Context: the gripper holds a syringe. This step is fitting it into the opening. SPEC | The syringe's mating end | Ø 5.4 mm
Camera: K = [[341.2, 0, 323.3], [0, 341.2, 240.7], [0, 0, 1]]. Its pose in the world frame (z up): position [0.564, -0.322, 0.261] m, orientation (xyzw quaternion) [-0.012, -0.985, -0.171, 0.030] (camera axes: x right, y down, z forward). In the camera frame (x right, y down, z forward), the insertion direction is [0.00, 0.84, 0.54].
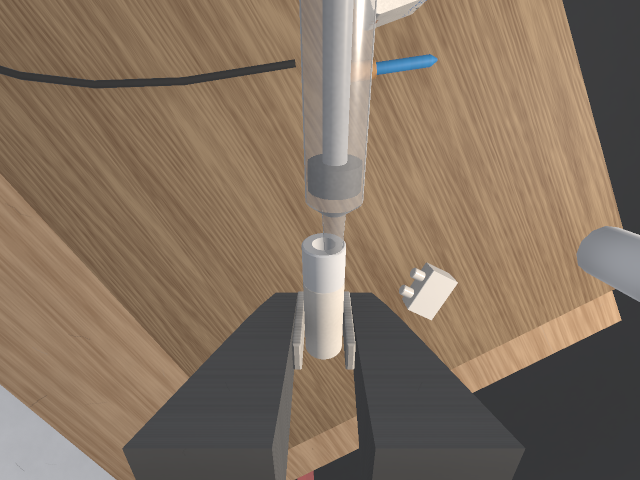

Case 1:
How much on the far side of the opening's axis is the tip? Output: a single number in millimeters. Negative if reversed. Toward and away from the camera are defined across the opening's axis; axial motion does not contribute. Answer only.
-2.9
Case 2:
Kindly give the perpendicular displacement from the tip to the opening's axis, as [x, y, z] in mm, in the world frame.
[2.1, -0.7, -3.0]
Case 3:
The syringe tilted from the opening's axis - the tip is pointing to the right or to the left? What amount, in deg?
0 degrees
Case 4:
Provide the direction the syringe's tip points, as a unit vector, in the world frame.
[0.00, 0.98, -0.22]
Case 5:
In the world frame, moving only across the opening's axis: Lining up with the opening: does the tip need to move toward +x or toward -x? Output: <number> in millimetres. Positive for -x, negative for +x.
-2.1
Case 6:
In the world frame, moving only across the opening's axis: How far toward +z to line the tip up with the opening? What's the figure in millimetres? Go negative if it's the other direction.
-3.0
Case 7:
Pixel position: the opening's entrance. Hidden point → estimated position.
(323,243)
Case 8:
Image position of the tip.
(333,249)
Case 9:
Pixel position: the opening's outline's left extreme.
(312,243)
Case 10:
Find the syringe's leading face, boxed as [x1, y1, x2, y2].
[324, 245, 342, 255]
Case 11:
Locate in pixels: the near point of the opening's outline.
(323,250)
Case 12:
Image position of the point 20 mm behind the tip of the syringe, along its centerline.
(334,170)
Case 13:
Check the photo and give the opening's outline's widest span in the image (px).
24
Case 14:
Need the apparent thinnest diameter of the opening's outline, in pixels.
13
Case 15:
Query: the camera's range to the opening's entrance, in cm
8.5 cm
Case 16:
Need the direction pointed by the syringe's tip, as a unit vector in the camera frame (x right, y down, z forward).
[0.00, 0.84, 0.54]
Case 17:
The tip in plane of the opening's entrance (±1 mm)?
Yes
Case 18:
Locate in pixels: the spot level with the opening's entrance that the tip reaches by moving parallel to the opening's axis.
(333,250)
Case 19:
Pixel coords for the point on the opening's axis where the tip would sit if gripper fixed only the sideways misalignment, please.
(323,243)
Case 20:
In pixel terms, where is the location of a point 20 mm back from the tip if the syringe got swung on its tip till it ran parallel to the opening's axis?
(334,170)
